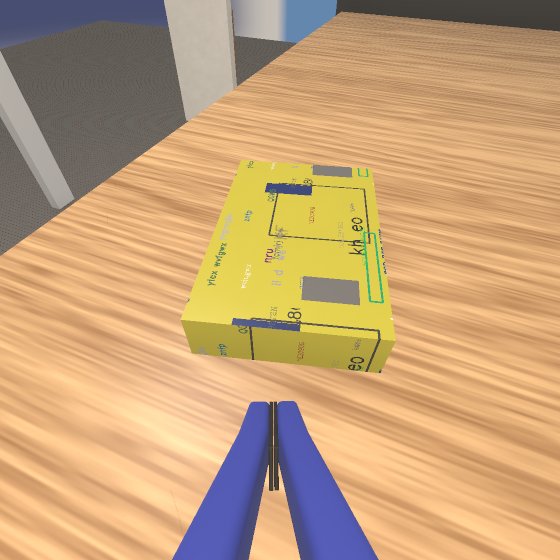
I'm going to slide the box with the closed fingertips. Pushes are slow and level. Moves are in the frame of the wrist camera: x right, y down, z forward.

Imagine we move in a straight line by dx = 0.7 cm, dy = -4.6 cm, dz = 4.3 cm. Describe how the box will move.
It slides along with almost no turn.
